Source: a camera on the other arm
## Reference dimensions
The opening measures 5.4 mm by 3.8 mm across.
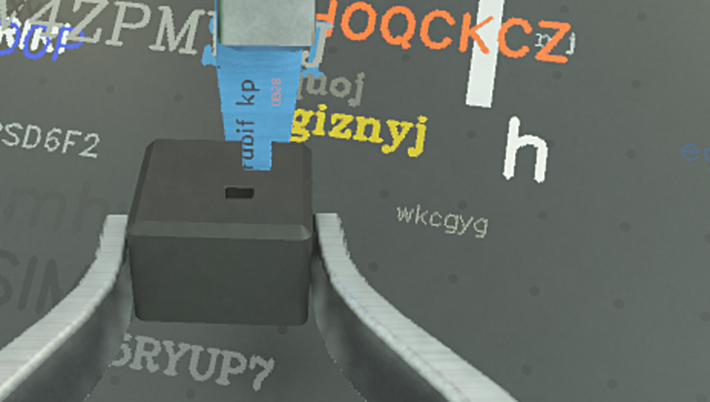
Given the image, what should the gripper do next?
Swing the held component's back end 5° toward the viewer, pivoting on its tip. Move the held component 3.5 mm to the left and 2.4 mm away from the viewer. Then guide it straight in.

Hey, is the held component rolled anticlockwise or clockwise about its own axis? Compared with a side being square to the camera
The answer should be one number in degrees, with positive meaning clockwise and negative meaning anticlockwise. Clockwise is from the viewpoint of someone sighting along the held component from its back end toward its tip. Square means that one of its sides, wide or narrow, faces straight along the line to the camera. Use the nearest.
2
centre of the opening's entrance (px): [238, 192]
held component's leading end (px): [257, 165]
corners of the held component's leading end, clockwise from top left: [244, 160], [271, 161], [271, 170], [243, 169]
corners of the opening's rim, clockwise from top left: [225, 186], [253, 186], [252, 198], [223, 197]
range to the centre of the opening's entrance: 17.2 cm
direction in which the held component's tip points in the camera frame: [0.01, 0.83, 0.56]
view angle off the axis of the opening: 55°
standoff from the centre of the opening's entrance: 7.5 mm
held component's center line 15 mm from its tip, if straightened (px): [258, 91]
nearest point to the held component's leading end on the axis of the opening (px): [238, 158]
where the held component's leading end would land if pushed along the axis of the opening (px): [257, 199]
